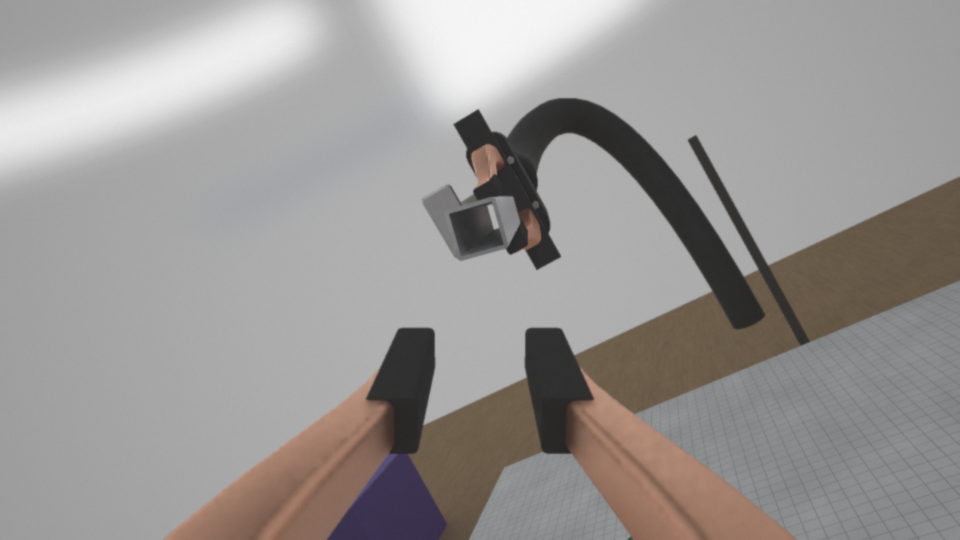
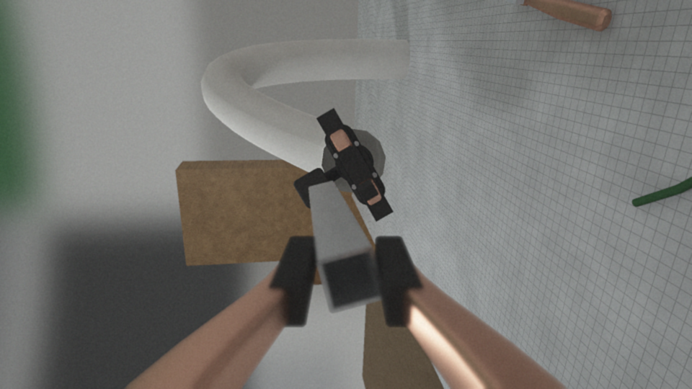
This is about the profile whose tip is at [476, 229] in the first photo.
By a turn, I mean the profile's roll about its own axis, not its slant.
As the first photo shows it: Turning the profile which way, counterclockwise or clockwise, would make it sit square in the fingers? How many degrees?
14° counterclockwise
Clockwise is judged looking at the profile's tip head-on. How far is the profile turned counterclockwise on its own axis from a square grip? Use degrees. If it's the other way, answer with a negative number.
-14
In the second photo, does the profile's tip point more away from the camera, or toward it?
Away
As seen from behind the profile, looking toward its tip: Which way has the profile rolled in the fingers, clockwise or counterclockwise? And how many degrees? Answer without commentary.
14° counterclockwise
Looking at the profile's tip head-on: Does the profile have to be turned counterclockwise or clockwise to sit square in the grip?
Counterclockwise
